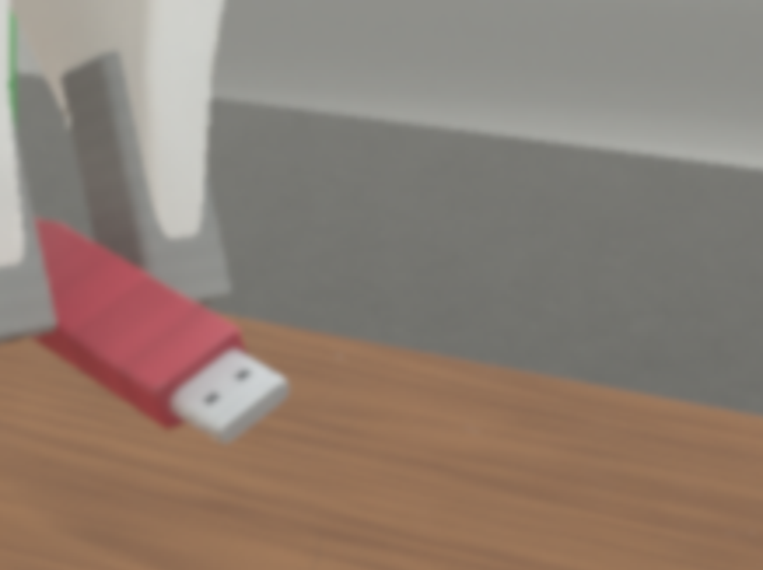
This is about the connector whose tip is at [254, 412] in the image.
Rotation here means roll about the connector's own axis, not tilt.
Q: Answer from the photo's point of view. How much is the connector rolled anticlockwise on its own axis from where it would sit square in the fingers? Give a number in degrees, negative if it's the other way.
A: 27.5

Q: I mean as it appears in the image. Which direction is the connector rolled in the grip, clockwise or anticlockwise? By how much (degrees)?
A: 27.5° anticlockwise

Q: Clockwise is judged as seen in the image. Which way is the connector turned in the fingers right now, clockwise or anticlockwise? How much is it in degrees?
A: 27.5° anticlockwise

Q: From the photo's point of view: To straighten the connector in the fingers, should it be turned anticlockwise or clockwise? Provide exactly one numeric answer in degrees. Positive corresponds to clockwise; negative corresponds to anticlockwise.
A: 27.5
